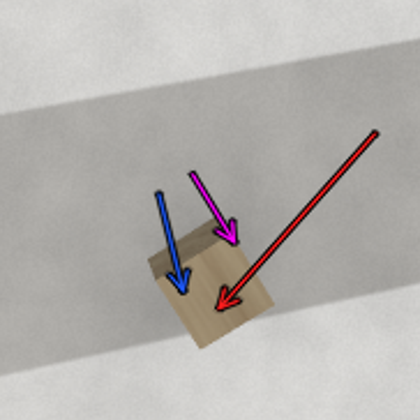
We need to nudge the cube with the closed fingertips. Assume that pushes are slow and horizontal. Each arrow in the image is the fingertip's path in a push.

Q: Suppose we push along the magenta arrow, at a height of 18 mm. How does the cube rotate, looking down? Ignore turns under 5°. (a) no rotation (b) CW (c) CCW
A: b
